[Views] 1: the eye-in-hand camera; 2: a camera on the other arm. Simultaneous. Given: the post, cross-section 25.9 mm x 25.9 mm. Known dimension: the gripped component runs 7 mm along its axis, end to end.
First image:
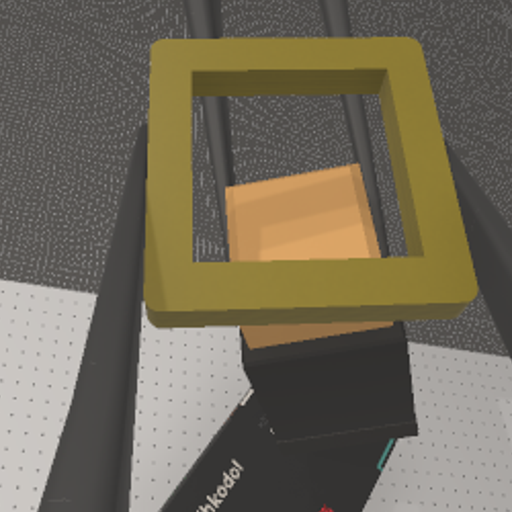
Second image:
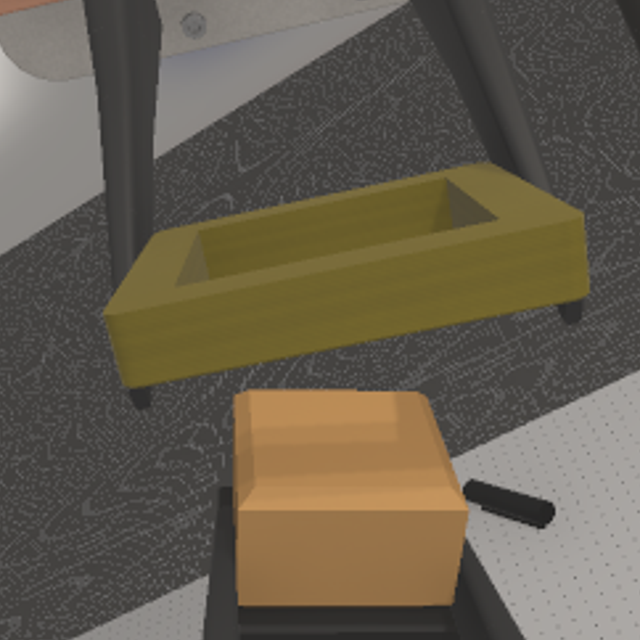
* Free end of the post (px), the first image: (298, 227)
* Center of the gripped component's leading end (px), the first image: (293, 179)
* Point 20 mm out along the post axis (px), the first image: (279, 157)
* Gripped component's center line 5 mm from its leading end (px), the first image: (297, 164)
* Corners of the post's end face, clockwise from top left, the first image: (233, 188), (349, 166), (373, 272), (241, 294)
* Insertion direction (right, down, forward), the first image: [0.20, 0.70, 0.69]
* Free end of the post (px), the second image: (342, 434)
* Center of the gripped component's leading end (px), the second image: (338, 290)
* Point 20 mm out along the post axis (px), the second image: (356, 281)
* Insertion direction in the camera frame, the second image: [-0.03, 0.85, 0.53]
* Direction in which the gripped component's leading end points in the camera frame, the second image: [0.21, 0.91, 0.37]
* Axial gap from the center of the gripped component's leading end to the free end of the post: 17.6 mm
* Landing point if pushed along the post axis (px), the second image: (328, 422)
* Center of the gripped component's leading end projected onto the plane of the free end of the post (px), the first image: (309, 240)
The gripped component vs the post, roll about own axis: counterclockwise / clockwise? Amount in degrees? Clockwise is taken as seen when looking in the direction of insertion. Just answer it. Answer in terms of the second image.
Clockwise, 2 deg
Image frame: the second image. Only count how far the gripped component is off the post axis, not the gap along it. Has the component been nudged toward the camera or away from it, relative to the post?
Away from it
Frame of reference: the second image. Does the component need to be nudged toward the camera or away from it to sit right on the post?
Toward it
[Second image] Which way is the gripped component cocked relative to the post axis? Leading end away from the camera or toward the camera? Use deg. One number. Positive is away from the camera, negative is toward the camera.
-9
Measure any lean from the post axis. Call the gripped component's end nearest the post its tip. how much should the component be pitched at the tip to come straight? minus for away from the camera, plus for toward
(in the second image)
-9°
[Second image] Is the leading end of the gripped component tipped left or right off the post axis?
Right
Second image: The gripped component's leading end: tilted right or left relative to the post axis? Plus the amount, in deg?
Right, 15 deg
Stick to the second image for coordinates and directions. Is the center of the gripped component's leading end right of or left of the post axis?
Left
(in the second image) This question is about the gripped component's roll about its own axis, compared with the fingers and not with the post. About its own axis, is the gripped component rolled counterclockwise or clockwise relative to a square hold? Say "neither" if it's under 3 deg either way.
neither
